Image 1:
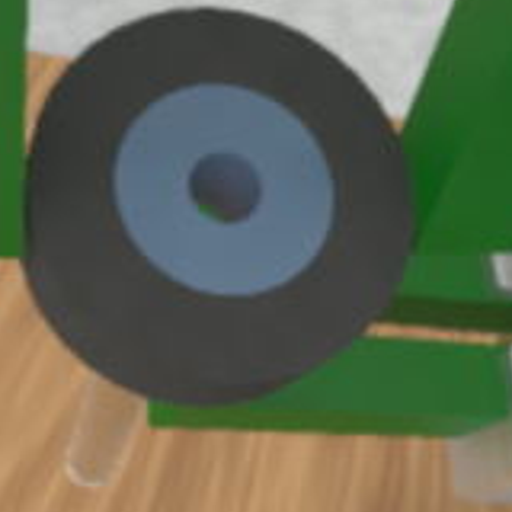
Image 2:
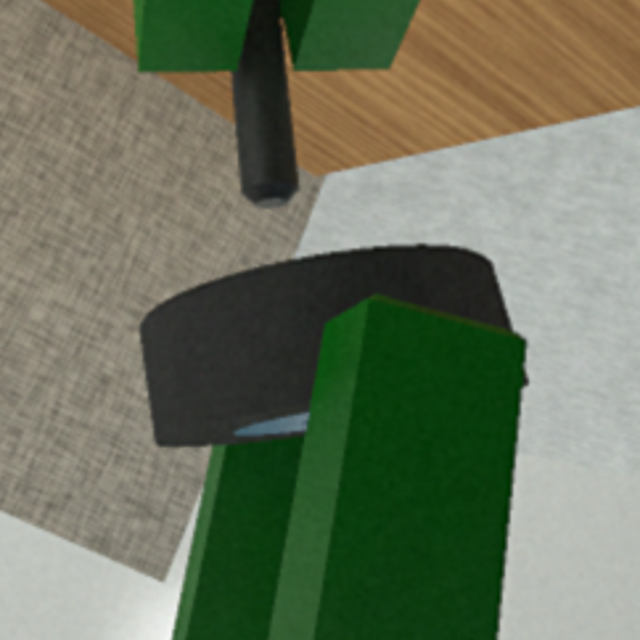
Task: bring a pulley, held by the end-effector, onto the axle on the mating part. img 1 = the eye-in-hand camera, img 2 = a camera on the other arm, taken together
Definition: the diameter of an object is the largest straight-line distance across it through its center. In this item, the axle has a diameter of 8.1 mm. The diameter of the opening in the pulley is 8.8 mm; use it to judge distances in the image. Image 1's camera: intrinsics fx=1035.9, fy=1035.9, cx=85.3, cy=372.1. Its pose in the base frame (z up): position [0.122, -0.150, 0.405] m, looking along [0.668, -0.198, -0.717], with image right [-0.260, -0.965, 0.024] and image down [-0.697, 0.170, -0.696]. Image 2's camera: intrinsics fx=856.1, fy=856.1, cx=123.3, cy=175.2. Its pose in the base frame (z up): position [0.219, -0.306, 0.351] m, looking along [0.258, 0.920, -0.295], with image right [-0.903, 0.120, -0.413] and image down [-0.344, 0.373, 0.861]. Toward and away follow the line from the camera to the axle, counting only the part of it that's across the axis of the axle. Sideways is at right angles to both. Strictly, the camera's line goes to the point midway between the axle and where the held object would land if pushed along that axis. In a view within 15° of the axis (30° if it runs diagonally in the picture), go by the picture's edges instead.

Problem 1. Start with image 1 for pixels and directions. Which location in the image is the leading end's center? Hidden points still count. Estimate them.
(192, 233)
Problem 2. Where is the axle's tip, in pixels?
(173, 249)
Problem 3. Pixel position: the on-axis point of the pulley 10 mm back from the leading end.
(213, 204)
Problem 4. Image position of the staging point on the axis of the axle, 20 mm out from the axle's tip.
(198, 182)
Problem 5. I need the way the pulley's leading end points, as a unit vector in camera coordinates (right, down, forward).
[-0.15, 0.22, 0.97]
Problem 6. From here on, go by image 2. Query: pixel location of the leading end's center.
(309, 299)
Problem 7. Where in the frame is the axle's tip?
(271, 203)
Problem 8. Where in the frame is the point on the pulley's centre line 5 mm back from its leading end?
(317, 336)
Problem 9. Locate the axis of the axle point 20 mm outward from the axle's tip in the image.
(285, 350)
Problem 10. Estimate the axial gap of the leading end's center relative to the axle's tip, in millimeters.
13 mm
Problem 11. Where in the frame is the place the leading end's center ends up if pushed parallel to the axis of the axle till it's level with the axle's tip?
(299, 203)
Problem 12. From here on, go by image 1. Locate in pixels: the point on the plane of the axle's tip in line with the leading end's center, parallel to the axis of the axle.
(175, 274)
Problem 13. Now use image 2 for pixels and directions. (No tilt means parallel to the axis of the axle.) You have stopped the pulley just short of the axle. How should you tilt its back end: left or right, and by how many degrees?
Left, 6°
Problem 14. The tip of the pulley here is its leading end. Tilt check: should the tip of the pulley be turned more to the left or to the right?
right
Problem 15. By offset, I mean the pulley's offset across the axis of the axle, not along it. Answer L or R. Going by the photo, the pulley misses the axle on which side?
R
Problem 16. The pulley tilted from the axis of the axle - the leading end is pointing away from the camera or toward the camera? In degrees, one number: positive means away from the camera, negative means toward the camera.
2
